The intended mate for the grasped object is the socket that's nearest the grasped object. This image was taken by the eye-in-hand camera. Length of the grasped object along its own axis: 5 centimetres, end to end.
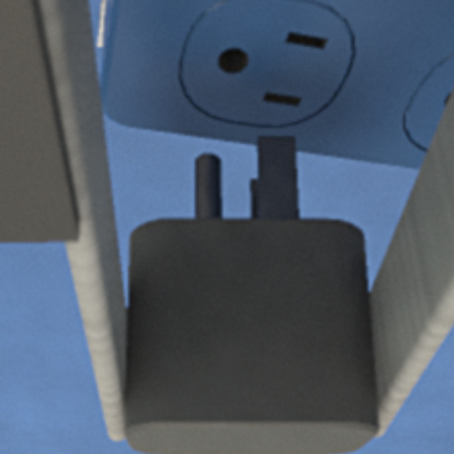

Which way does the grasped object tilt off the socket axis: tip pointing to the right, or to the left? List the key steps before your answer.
Tip at (241, 159)
30 mm back along its center line: (245, 321)
If it were straight, that would be at (252, 305)
The difference has a component of 8.3 px to the left
At about 6.35 px/mm, that's 8.3 / 6.35 = 1.3 mm
Its tail end leans asin(1.3 / 30) = 2° that way, so its tip points to the right
Answer: Right
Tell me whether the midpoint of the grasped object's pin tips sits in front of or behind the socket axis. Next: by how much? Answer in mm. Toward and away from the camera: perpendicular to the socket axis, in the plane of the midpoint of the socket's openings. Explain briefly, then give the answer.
Tip at (241, 159), socket at (265, 66)
Gap along the axis ≈ 14.3 mm
Pushed straight in, it lands at (237, 99)
Its miss has a component of 29.2 px away from the viewer
Scale that way ≈ 4.5 px/mm
Offset = 29.2 / 4.5 = 6.5 mm
Answer: 6.5 mm behind
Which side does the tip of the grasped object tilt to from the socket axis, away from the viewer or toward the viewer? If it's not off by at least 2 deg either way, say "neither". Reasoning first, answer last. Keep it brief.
If it were straight, the grasped object would be seen about 47° from end-on
It's seen about 57° from end-on
Its tail end leans 57 - 47 = 10° away from the viewer, so its tip points toward the viewer
Answer: Toward
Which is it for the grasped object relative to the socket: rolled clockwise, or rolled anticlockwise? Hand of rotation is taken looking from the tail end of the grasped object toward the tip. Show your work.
Across its tip, its midline runs from (194, 158) to (289, 159)
Matched to the socket, that would run from (195, 153) to (286, 164)
So it's rolled about 12° anticlockwise
Answer: Anticlockwise
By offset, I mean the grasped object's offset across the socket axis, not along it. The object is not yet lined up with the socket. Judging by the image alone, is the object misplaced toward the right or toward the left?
Toward the left
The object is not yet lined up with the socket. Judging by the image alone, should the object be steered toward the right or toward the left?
Toward the right
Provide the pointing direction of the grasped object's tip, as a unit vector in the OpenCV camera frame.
[0.00, -0.96, 0.29]
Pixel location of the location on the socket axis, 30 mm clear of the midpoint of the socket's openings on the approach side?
(279, 202)
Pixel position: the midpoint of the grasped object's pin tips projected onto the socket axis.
(271, 127)
